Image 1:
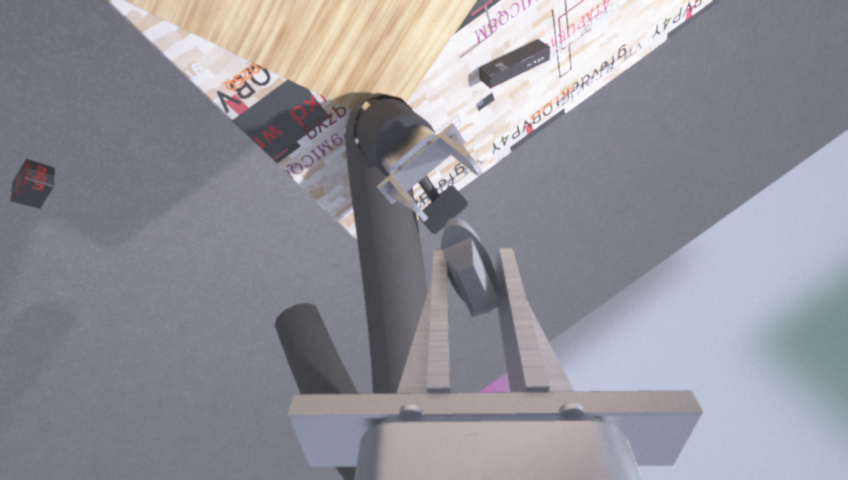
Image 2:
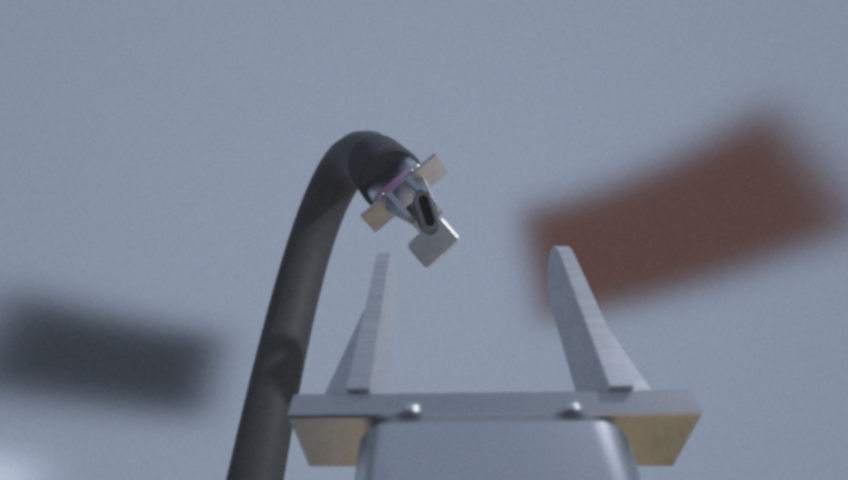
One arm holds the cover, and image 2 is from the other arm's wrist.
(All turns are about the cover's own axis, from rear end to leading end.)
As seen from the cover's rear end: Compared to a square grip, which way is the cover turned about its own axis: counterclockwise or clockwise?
counterclockwise
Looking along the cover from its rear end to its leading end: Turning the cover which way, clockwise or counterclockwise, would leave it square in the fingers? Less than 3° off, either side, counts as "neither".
clockwise
